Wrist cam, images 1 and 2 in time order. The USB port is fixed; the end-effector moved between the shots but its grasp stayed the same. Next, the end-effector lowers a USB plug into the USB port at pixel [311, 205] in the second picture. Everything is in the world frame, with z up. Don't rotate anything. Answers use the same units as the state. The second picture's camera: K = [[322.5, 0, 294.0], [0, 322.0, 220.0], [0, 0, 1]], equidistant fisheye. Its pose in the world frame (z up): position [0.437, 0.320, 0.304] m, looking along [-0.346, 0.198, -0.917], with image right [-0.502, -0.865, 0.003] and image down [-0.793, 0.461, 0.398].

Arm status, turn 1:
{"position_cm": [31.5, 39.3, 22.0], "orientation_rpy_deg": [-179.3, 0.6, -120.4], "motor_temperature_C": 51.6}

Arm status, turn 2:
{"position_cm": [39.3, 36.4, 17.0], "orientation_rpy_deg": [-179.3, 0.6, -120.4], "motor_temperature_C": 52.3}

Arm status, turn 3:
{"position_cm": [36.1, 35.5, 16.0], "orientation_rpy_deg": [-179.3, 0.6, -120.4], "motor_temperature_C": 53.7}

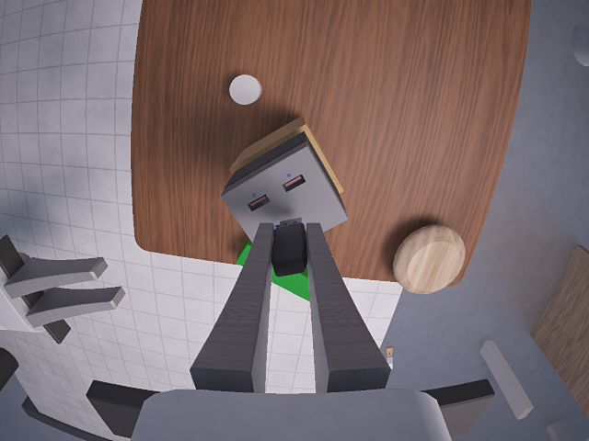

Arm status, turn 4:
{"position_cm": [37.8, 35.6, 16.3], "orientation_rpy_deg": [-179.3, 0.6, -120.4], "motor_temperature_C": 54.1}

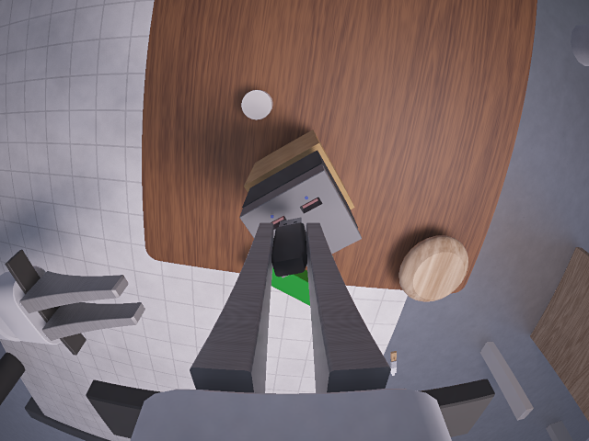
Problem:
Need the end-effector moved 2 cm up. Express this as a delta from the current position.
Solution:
[0.0, 0.0, 2.0]
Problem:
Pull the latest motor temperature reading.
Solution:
54.1 C
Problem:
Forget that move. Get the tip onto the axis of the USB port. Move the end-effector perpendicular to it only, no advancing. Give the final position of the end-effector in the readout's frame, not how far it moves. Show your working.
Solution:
Now at [37.8, 35.6, 16.3]
Move by [0.0, -1.3, 0.0]
x: 37.8 + 0.0 = 37.8
y: 35.6 - 1.3 = 34.3
z: 16.3 + 0.0 = 16.3
Final answer: [37.8, 34.3, 16.3]
